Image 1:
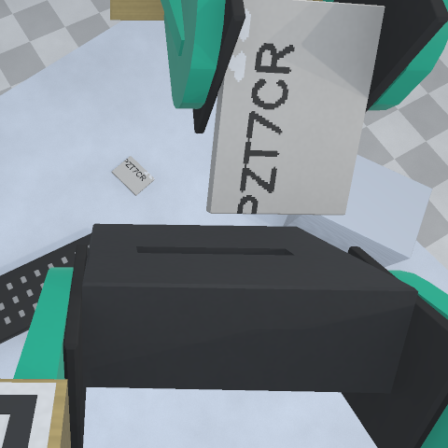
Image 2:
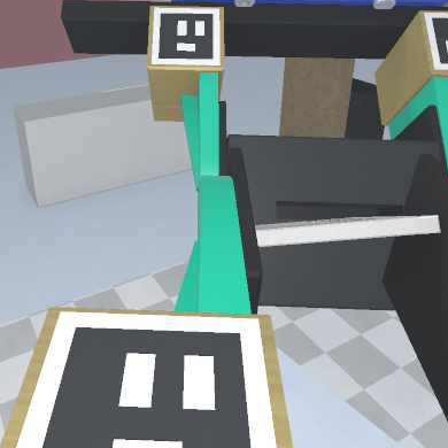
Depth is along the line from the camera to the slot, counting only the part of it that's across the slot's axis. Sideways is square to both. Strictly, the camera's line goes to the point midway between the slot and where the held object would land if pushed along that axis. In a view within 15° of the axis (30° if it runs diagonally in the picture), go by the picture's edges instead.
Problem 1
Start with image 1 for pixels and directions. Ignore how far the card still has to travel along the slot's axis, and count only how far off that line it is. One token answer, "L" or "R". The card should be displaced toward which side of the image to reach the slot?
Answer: L

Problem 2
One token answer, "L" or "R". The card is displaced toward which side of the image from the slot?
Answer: R

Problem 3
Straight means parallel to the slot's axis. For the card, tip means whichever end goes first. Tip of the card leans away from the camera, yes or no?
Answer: No

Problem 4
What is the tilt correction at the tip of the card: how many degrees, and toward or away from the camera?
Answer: 2° away from the camera

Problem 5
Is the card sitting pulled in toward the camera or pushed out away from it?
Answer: Pushed out away from the camera, 7.2 mm.
